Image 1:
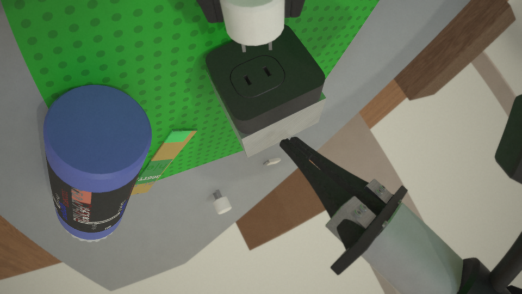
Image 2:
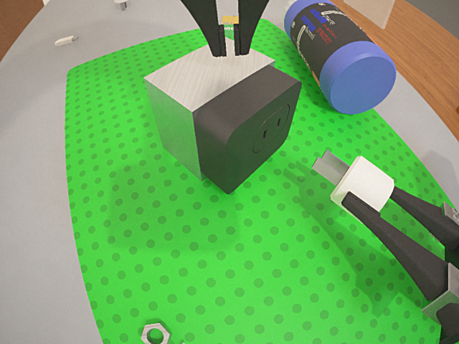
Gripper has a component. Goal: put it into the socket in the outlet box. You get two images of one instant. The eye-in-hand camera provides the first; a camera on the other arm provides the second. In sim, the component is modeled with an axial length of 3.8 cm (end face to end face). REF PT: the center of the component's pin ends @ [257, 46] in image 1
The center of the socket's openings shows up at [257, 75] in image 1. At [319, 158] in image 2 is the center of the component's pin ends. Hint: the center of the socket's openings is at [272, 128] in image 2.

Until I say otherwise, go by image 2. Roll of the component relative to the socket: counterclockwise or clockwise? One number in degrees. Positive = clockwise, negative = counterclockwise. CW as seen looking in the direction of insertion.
23.5

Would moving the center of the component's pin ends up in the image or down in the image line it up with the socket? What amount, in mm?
down, 1.3 mm

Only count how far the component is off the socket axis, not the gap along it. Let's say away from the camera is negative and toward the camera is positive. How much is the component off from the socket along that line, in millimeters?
+2.3 mm

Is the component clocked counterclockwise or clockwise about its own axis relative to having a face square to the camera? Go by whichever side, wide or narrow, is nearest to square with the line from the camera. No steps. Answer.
counterclockwise

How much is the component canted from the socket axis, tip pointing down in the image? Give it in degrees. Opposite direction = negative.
0.0
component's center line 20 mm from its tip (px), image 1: [254, 18]
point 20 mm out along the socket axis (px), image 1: [255, 55]
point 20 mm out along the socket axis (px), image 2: [302, 149]
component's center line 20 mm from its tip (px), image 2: [351, 181]
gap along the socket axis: 30.0 mm
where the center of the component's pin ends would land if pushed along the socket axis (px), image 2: [272, 126]
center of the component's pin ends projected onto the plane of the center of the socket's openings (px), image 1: [260, 78]
